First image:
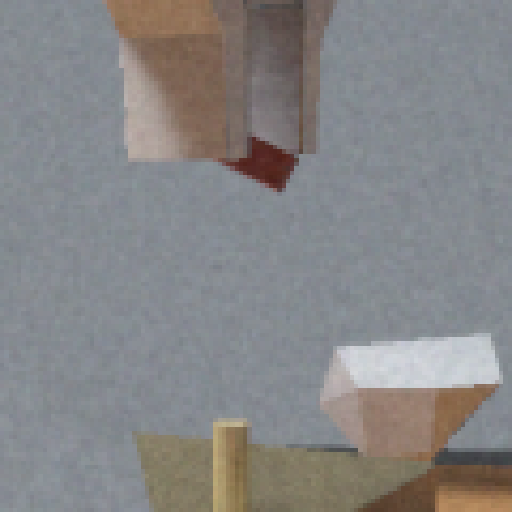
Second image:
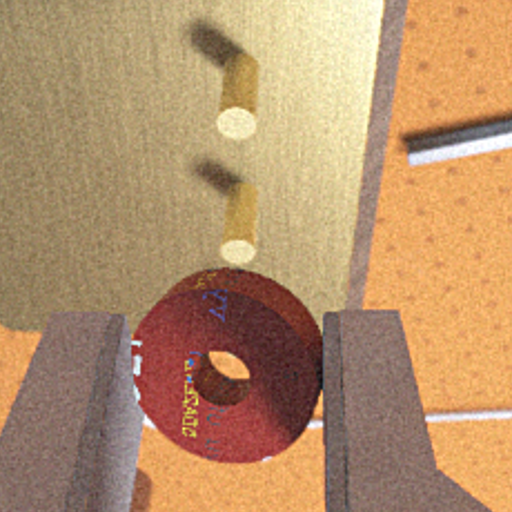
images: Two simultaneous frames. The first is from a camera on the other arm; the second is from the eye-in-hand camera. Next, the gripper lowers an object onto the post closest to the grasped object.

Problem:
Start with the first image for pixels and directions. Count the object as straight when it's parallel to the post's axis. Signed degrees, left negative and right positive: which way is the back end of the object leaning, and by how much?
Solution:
+27°
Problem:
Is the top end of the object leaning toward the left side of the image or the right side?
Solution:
Right side
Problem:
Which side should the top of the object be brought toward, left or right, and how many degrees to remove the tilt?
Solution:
Left, 27°
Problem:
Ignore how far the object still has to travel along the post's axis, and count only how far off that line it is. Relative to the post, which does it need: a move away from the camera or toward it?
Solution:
away
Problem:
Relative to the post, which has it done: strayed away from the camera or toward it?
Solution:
toward
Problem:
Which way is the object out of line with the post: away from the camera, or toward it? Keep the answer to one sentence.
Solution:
It is out of line toward the camera.
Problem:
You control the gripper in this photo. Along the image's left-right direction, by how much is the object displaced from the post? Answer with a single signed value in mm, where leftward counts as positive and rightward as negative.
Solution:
+2.0 mm
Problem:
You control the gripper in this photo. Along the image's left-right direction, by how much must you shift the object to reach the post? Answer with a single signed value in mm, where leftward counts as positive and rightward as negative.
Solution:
-2.0 mm
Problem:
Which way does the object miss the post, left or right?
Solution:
left
